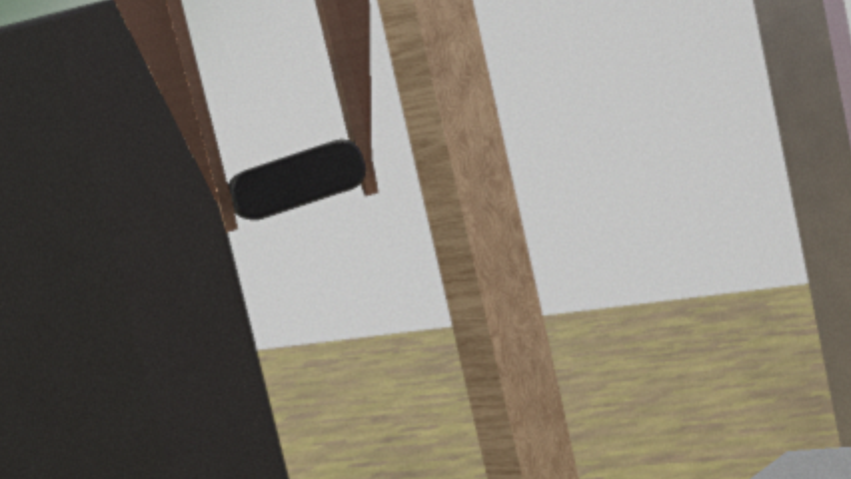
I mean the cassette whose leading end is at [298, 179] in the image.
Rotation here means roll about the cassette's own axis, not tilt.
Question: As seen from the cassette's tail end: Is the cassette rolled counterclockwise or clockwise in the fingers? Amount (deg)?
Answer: 4 deg clockwise
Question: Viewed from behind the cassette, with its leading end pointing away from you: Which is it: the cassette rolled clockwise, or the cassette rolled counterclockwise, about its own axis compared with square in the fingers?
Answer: Clockwise
